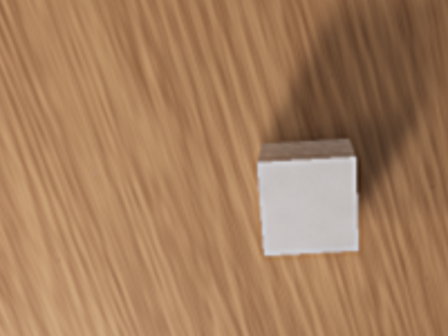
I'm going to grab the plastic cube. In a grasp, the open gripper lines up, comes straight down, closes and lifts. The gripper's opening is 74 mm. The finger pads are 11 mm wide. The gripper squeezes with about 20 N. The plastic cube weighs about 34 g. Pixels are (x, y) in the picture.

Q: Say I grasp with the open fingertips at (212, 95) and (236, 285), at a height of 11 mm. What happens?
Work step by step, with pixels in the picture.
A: Way in: clear.
Between the pads: nothing. They close 9 mm to the side of it.
Answer: The fingers miss it, and close on air.
